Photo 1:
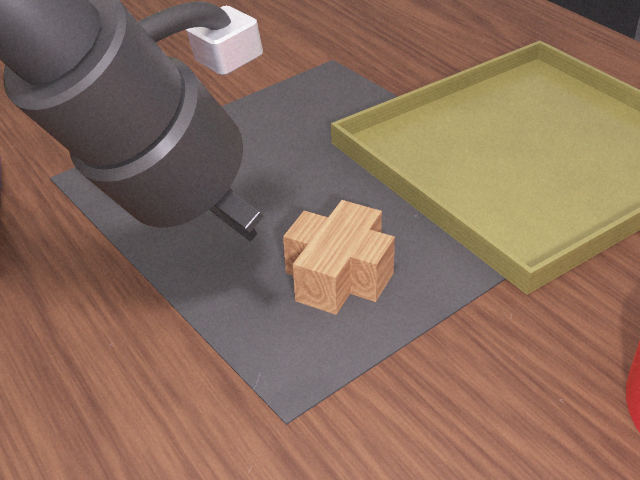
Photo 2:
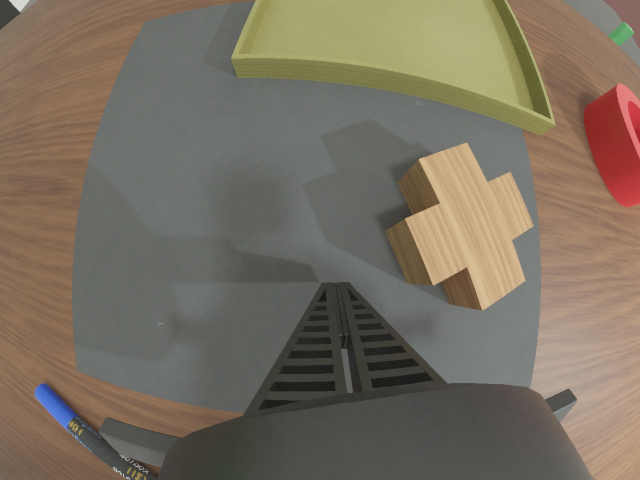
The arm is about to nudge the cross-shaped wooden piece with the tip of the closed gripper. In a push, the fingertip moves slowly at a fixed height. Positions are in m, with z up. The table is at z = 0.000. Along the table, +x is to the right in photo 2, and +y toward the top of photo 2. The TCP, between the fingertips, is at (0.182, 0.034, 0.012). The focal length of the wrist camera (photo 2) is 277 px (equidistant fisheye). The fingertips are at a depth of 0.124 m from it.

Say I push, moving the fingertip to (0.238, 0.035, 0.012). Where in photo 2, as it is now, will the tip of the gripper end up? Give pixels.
(447, 282)

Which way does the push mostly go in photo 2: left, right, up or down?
right

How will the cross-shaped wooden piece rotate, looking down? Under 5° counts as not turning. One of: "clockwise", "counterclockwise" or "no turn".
counterclockwise
